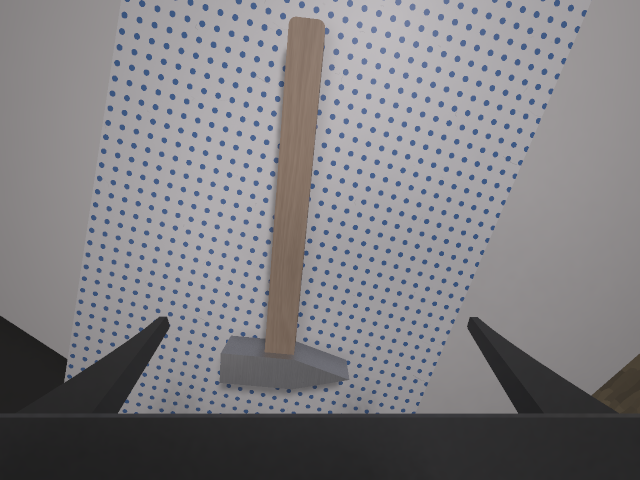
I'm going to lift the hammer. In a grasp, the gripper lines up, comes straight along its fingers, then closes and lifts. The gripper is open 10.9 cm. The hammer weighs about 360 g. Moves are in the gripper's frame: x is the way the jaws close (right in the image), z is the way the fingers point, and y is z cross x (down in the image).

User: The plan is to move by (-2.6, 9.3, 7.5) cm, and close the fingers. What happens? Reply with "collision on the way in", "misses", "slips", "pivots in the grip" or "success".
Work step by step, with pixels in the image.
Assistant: Open fingertips: (210, 347) and (357, 348)
Their height above the table: 1.2 cm
Way in: clear.
The fingers overlap it by 1.3 cm from their tips.
Width at the pads: 6.7 cm
Once gripped, the pads press on it about 10° from head-on.
Weight: about 360 g
Center of mass: (277, 343)
The pads can hold that.
Answer: success

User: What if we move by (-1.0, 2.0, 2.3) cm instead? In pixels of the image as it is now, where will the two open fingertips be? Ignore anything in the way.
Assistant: (179, 319) and (413, 320)

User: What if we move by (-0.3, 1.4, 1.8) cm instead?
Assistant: (187, 316) and (434, 317)

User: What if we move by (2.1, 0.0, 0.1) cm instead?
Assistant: (228, 318) and (523, 319)

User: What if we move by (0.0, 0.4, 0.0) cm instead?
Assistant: (171, 329) and (465, 330)

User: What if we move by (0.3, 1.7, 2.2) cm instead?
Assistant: (206, 316) and (443, 316)

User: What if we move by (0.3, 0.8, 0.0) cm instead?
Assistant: (182, 337) and (472, 338)

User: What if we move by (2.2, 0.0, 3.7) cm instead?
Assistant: (250, 267) and (477, 267)
